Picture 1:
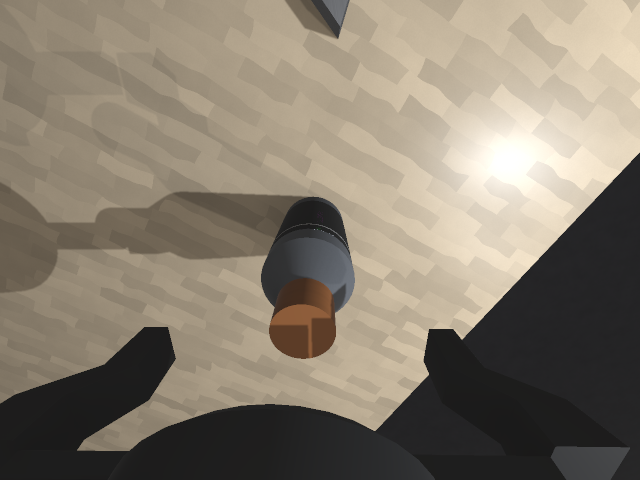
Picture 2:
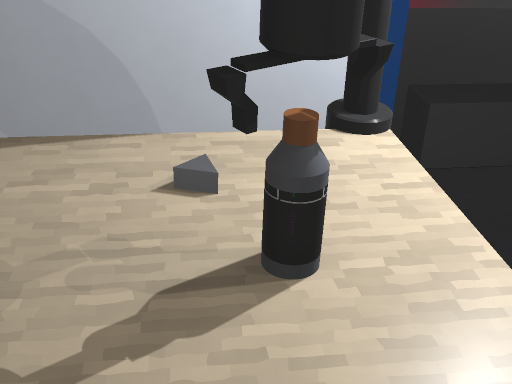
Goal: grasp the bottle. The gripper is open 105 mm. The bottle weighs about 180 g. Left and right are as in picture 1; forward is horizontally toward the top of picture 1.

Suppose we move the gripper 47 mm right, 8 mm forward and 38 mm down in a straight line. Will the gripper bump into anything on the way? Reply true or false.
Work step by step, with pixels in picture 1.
Path of the gripper's tip: (298, 344) to (392, 281)
Height above the table: 144 mm to 106 mm
After 49 mm, a finger hits the bottle at (273, 295).
Answer: true
